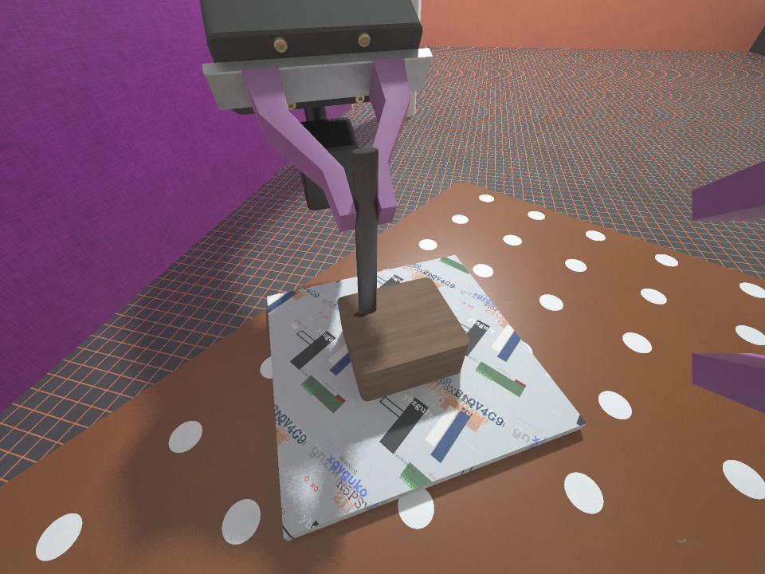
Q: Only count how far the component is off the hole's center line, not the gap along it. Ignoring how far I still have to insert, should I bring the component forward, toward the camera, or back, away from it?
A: I should bring it back.
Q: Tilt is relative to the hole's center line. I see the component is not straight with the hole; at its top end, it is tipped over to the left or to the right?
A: It is tipped to the right.
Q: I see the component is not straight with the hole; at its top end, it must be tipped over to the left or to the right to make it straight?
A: It must be tipped to the left.
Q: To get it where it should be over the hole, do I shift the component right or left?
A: left
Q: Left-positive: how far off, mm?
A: -3.3 mm
